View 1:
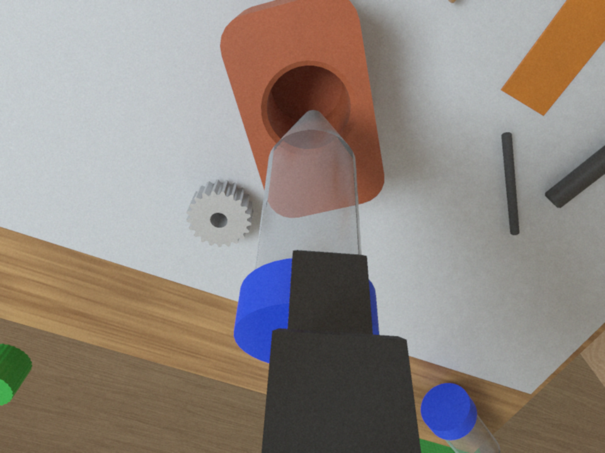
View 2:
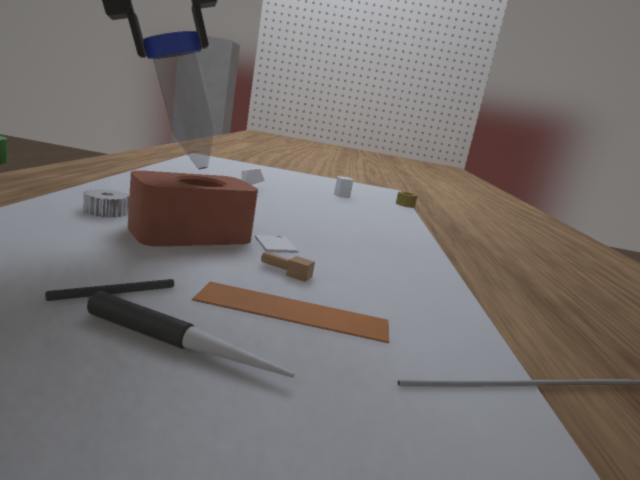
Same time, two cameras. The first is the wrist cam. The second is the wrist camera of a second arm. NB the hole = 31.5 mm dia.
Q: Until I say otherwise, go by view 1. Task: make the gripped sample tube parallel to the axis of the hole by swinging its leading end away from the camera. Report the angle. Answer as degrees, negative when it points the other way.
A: 18.6
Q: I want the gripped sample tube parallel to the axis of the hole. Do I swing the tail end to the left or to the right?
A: right
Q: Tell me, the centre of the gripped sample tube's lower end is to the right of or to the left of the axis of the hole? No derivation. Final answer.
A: right
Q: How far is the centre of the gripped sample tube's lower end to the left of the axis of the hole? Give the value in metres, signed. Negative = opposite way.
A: -0.0013
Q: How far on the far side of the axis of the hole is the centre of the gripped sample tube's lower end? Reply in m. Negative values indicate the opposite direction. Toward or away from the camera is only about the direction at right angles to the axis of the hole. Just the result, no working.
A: 0.0003
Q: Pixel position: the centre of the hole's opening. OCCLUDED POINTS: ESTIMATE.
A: (308, 110)
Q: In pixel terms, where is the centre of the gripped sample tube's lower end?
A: (313, 118)
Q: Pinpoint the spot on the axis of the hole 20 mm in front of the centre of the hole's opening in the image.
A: (310, 127)
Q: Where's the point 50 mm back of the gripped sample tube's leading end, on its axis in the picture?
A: (309, 225)
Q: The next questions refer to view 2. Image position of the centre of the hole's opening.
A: (201, 181)
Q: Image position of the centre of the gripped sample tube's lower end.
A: (202, 168)
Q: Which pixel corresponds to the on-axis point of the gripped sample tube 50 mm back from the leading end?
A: (184, 92)
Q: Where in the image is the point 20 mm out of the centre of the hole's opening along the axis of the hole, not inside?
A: (204, 152)
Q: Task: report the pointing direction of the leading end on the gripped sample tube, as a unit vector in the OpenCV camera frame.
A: [0.16, 0.93, 0.34]
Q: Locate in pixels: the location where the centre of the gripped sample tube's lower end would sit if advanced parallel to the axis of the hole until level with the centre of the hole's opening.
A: (201, 181)
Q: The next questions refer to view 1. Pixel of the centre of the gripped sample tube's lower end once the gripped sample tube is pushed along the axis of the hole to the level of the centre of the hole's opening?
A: (312, 110)
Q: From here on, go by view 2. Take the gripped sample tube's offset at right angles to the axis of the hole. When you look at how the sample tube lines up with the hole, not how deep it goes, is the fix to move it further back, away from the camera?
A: Yes
